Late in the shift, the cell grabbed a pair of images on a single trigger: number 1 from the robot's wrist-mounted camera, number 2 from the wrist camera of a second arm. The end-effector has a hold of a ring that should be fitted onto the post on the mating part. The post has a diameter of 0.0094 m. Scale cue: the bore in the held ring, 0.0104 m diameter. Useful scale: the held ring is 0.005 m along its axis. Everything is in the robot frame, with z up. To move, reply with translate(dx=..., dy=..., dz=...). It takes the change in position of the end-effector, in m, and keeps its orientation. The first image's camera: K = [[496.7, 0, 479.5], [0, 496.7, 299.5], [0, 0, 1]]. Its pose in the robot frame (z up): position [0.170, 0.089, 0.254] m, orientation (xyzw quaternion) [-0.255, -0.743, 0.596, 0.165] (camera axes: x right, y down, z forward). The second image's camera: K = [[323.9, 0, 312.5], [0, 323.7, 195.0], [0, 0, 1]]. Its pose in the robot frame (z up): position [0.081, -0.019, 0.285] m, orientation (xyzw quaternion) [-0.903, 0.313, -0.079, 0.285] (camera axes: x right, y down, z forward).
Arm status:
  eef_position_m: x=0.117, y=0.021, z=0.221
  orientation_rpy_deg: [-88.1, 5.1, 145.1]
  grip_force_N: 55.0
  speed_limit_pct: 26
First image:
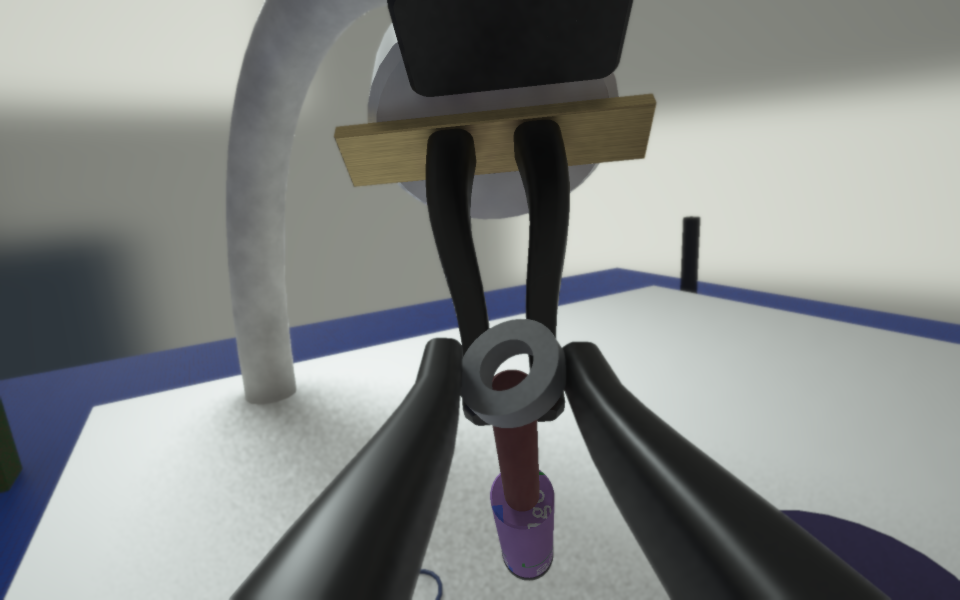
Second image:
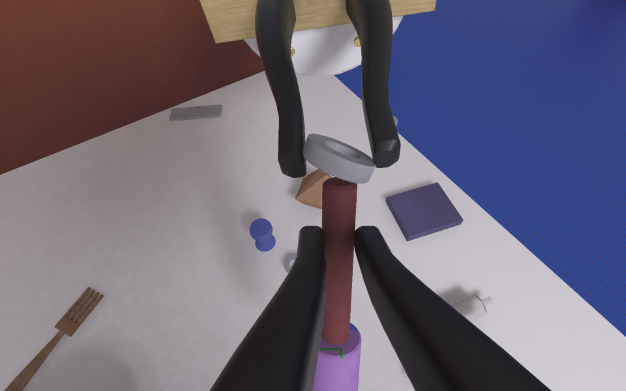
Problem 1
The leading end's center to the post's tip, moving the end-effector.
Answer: translate(dx=-0.001, dy=-0.003, dz=-0.003)
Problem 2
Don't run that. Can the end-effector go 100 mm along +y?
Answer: translate(dx=0.000, dy=0.100, dz=0.000)
